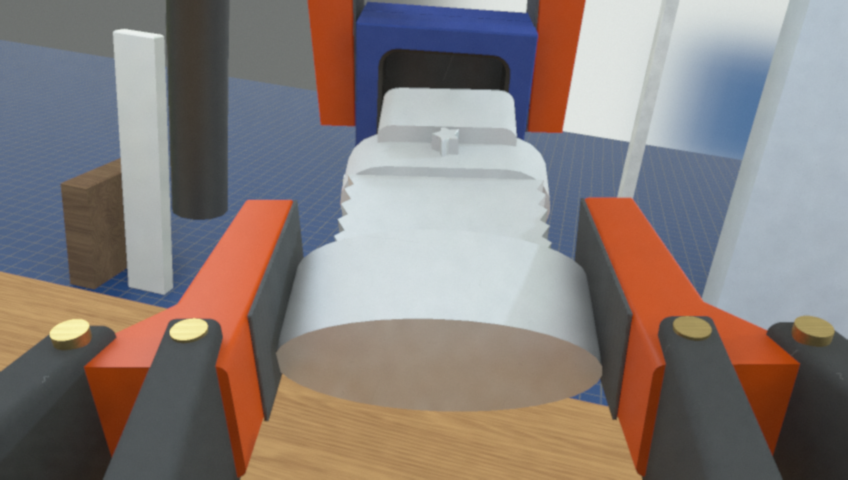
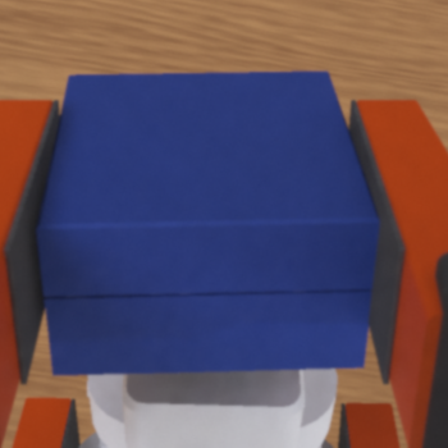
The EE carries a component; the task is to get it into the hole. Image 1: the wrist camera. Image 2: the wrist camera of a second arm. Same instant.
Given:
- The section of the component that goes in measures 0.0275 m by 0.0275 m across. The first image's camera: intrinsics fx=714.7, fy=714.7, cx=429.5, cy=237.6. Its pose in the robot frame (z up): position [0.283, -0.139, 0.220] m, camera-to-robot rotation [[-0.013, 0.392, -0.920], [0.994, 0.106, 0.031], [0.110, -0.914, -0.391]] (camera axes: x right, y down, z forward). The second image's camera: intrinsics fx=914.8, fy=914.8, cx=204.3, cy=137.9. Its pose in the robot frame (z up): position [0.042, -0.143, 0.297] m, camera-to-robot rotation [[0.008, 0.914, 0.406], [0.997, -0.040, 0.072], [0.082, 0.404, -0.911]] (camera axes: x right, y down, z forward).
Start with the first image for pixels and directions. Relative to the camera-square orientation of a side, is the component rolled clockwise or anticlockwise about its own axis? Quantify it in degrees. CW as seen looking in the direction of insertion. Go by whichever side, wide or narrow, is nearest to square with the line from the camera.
anticlockwise, 1.2 degrees
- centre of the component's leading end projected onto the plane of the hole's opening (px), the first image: [448, 122]
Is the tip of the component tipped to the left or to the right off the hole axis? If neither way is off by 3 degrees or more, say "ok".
ok
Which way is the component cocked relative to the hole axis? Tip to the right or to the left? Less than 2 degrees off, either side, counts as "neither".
neither
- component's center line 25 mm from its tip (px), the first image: [444, 213]
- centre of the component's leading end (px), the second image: [214, 331]
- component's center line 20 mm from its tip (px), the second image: [211, 399]
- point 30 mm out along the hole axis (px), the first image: [439, 166]
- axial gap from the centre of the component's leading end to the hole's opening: 1.21 cm
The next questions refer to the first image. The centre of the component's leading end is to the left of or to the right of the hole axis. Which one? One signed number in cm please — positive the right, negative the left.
0.17
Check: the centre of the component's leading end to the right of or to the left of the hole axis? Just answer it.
right
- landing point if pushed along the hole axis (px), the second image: [214, 270]
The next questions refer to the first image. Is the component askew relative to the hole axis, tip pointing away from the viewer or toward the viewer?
toward
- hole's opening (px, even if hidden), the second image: [203, 276]
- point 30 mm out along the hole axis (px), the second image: [203, 418]
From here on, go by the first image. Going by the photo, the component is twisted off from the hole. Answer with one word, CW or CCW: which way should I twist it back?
CW
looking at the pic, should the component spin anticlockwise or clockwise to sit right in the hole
clockwise
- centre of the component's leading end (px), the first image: [447, 140]
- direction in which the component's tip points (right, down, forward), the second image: [0.02, -0.73, -0.68]
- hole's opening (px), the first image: [441, 115]
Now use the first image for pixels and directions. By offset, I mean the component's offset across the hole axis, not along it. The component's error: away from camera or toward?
Away from the camera.
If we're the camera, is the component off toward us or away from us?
away from us
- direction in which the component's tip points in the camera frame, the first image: [0.05, -0.67, 0.74]
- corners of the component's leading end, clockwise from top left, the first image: [387, 87], [511, 90], [502, 188], [391, 185]
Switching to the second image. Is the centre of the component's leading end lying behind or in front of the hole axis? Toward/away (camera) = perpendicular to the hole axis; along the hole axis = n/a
behind
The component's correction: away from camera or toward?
Toward the camera.
